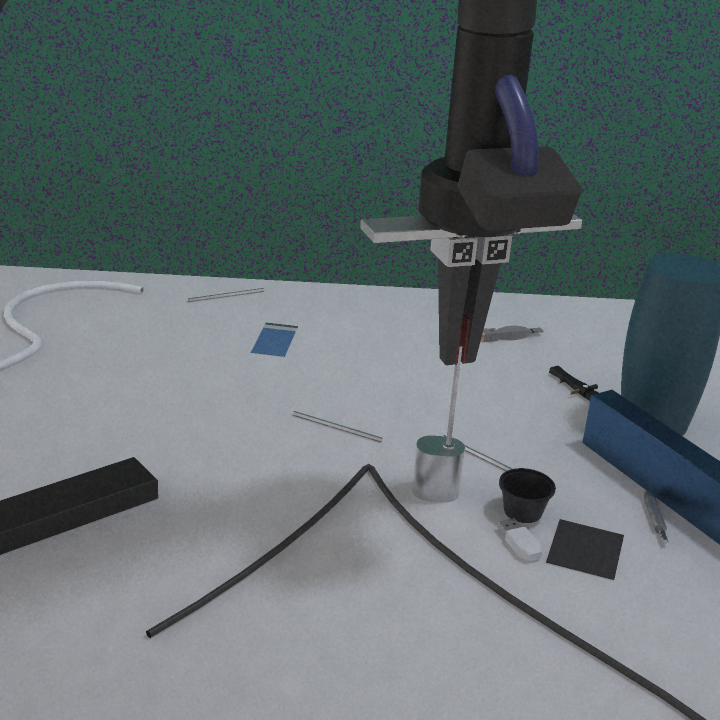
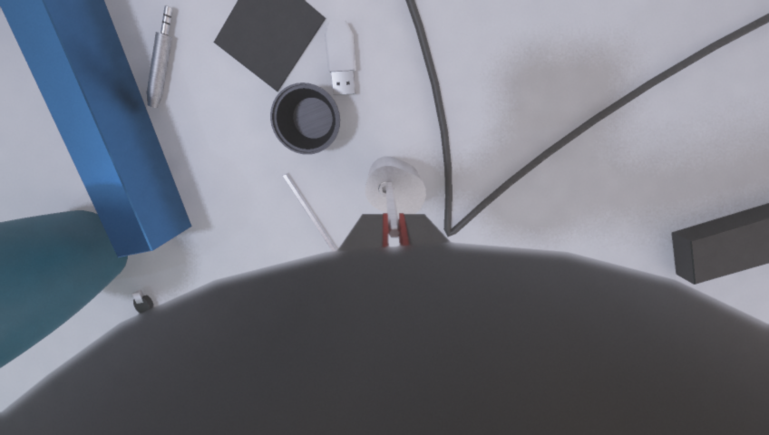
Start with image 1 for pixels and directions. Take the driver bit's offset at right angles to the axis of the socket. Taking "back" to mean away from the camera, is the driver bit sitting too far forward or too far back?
too far forward
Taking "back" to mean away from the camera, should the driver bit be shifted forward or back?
back
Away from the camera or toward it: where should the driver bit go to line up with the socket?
Away from it
